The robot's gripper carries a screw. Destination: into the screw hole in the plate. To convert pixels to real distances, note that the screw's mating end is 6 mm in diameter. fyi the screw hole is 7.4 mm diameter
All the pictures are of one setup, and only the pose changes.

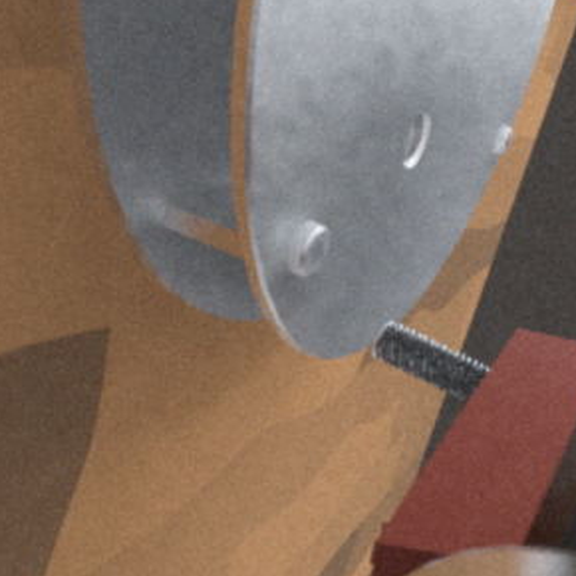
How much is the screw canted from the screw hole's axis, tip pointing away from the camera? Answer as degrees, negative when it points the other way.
+1
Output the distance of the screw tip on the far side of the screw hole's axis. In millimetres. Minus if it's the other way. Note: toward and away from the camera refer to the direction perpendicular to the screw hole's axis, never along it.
-10.5
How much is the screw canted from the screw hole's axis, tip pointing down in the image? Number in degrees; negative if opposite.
-3

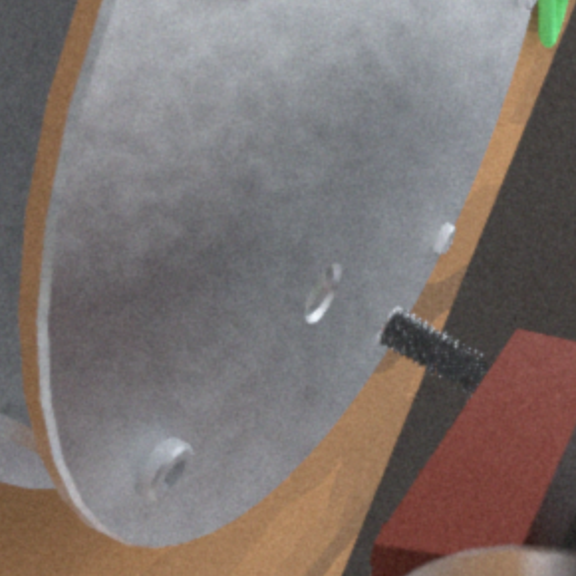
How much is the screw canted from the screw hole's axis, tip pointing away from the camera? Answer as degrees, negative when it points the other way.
-4
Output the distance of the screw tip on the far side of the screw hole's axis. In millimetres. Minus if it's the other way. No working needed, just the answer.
0.0
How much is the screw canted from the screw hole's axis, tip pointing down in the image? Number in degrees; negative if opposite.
-5

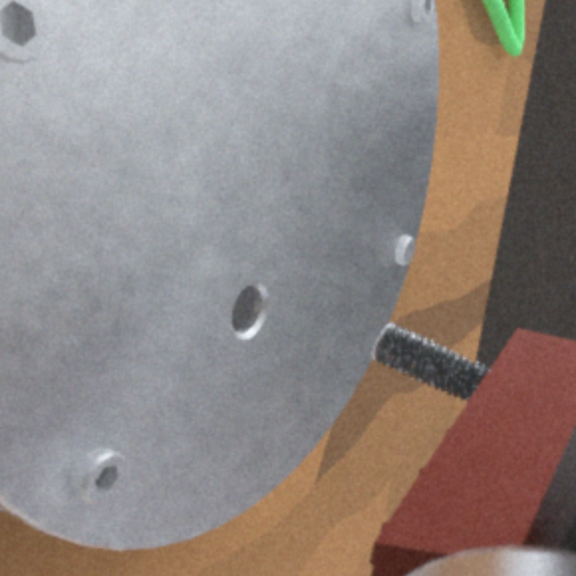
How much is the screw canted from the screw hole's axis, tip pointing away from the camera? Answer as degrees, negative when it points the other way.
-8
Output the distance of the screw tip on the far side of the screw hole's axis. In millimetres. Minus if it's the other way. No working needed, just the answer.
-5.4
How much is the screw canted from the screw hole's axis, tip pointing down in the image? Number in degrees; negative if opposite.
-9

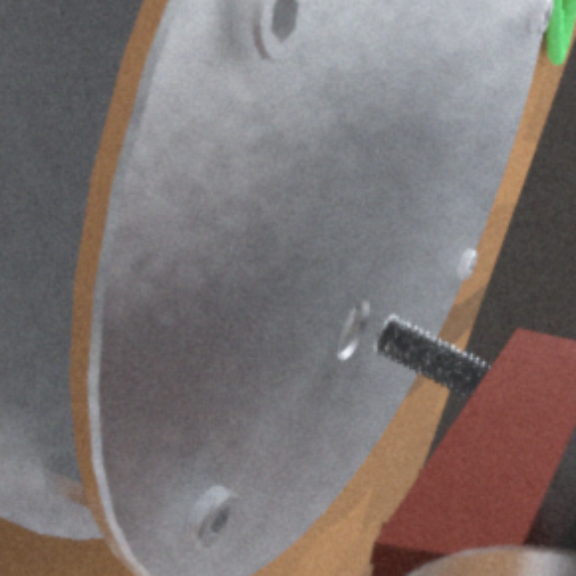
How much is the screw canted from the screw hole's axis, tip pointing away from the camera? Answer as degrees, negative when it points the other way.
-1
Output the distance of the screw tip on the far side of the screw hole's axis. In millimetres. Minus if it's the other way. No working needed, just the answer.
+1.4
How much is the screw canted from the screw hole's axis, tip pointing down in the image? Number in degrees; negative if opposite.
-5

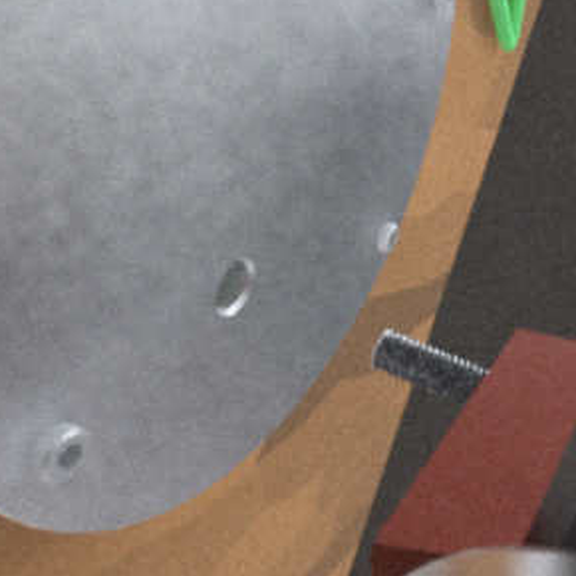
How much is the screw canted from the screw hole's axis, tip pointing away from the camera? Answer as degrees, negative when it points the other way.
0
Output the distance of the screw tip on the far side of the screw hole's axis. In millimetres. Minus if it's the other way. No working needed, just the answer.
0.0
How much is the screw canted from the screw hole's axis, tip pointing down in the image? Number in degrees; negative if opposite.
0

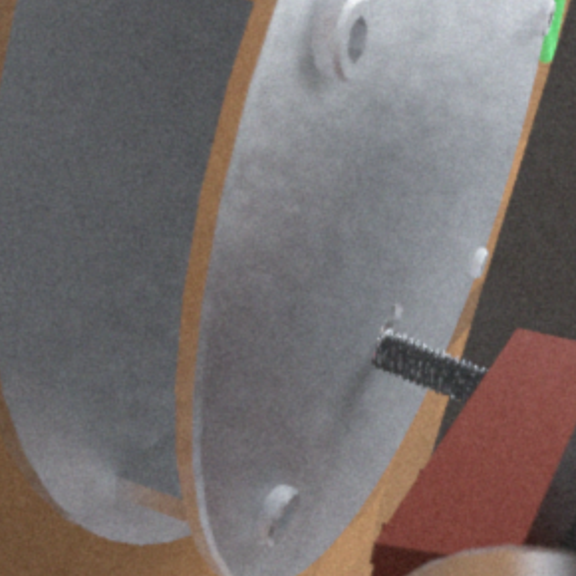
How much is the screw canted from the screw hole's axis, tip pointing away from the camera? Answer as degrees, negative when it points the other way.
-1
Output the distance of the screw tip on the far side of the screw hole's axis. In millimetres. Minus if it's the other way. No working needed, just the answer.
-2.6
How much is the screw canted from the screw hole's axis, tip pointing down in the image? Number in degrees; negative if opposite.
-3

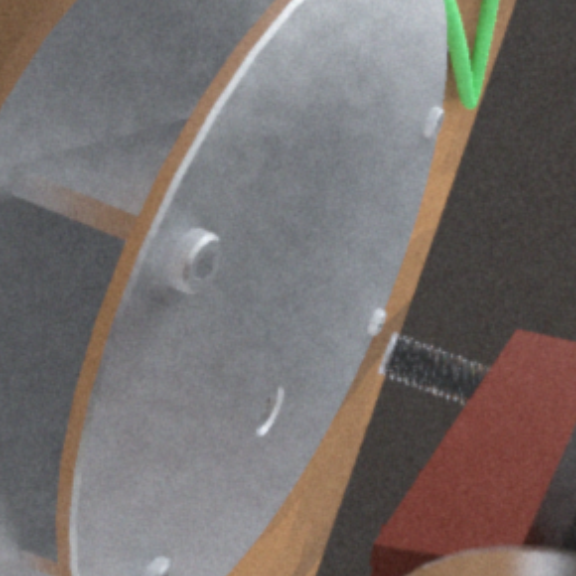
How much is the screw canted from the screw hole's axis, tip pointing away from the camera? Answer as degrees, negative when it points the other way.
-13
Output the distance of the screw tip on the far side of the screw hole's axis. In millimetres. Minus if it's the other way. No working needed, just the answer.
-29.9
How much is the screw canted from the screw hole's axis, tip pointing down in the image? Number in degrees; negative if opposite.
+3

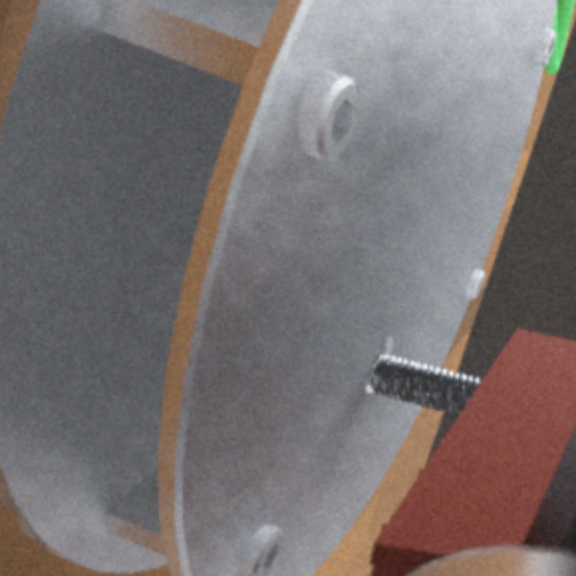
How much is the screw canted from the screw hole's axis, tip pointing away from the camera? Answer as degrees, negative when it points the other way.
+6
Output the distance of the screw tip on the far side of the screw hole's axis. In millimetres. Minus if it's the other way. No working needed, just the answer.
-1.2
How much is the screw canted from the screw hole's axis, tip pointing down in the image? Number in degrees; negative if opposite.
+6
